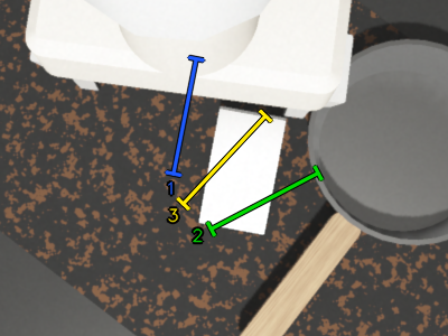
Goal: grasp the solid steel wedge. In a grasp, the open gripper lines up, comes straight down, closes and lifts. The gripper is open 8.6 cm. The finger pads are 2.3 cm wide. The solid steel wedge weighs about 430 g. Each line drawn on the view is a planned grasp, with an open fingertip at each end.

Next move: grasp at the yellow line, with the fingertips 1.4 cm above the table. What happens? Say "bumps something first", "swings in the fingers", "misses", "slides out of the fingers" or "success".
bumps something first
